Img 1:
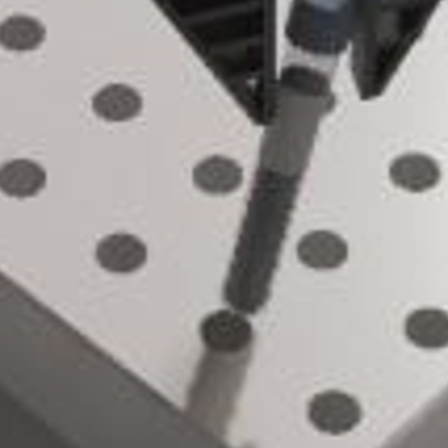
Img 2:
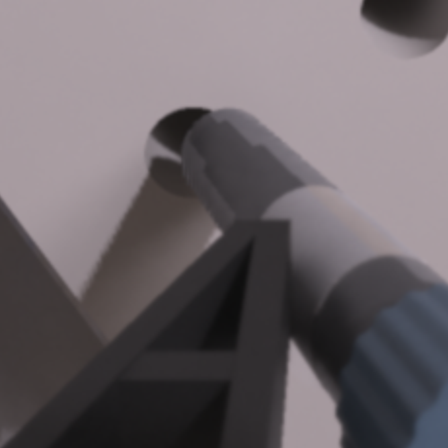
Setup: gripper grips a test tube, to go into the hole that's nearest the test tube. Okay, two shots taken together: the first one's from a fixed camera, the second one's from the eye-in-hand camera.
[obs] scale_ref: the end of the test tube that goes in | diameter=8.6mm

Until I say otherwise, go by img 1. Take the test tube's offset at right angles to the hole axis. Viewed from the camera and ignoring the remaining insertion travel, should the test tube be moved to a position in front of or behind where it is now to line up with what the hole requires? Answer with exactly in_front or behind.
in_front

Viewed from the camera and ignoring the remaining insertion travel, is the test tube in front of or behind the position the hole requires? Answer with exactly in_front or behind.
behind

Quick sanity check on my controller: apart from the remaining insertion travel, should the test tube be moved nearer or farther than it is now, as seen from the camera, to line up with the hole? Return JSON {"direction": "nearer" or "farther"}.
{"direction": "nearer"}

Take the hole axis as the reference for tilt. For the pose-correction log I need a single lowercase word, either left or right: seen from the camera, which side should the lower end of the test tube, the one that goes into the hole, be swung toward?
right

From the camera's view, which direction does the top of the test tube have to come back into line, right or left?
Left

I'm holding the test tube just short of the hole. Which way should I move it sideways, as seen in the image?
Left.

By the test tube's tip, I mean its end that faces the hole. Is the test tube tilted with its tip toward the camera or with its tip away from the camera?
It's tilted 14° with its tip toward the camera.
